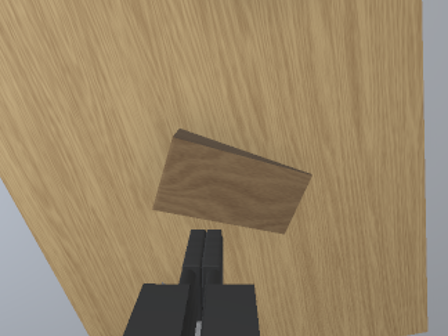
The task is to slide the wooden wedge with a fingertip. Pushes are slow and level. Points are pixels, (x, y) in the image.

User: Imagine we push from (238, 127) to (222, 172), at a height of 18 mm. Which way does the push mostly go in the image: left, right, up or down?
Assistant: down

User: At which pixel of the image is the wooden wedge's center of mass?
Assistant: (216, 182)

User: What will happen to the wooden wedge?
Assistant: It slides along with almost no turn.
